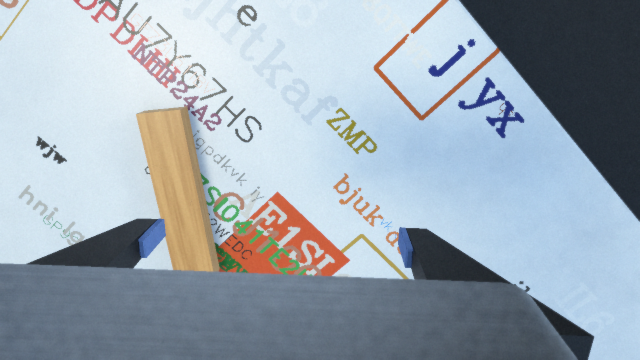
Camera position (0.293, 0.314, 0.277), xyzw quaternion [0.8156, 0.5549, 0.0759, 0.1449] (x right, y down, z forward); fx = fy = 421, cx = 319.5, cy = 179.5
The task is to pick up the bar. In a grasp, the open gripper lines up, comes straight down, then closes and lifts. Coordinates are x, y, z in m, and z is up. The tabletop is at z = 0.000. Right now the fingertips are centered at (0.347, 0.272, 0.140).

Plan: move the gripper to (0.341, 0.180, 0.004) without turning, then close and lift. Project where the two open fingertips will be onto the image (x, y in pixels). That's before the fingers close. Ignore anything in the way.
(121, 179) and (241, 182)

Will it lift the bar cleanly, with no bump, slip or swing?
Yes

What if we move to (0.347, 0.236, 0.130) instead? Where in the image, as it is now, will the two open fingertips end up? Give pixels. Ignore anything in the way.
(96, 245) and (307, 253)

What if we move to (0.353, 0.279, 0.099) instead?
(221, 195) and (406, 202)

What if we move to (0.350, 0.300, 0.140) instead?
(239, 208) and (479, 216)

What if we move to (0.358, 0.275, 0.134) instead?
(192, 242) and (413, 250)
